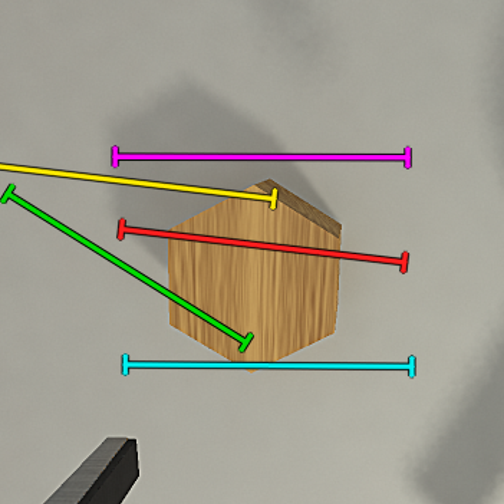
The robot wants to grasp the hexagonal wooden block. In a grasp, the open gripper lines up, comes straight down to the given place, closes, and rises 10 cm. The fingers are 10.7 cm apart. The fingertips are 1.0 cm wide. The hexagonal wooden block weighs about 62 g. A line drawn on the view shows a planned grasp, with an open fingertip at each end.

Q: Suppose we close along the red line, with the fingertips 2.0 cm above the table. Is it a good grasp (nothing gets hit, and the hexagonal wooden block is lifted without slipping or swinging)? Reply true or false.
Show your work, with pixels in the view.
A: Open fingertips: (121, 229) and (404, 262)
Way in: clear.
The fingers overlap it by 1.4 cm from their tips.
Width at the pads: 5.9 cm
Once gripped, the pads press on it head-on.
Weight: about 62 g
Center of mass: (261, 271), 1.1 cm horizontally from the middle of where it's gripped
The pads can hold that.
Answer: true
